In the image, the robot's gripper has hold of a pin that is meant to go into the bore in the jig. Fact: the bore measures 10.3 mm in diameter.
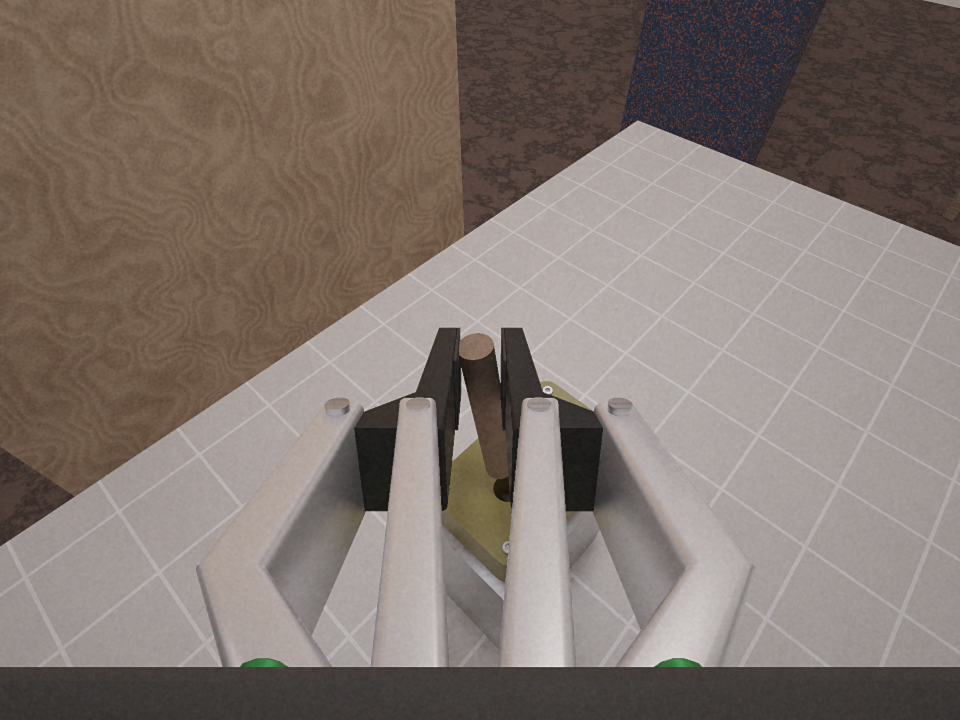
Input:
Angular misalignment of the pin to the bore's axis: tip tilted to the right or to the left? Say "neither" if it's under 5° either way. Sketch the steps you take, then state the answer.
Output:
Tip at [499, 466]
50 mm back along its center line: [479, 367]
If it were straight, that would be at [503, 378]
The difference has a component of 25.4 px to the left
At about 3.75 px/mm, that's 25.4 / 3.75 = 6.8 mm
Its back end leans asin(6.8 / 50) = 8° that way, so its tip points to the right
Answer: right
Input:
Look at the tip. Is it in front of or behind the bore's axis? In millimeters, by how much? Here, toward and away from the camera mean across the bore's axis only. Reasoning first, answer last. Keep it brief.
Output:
Tip at [499, 466], bore at [507, 488]
Gap along the axis ≈ 14.5 mm
Pushed straight in, it lands at [498, 484]
Its miss has a component of 3.0 px away from the viewer
Scale that way ≈ 2.59 px/mm
Offset = 3.0 / 2.59 = 1.2 mm
Answer: 1.2 mm behind
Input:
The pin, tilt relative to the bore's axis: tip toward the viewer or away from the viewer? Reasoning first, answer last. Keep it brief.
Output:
If it were straight, the pin would be seen about 27° from end-on
It's seen about 32° from end-on
Its back end leans 32 - 27 = 5° away from the viewer, so its tip points toward the viewer
Answer: toward
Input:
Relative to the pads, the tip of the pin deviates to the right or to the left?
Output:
right
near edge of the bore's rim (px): [506, 502]
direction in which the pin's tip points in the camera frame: [0.13, 0.68, 0.72]
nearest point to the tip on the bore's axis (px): [508, 470]
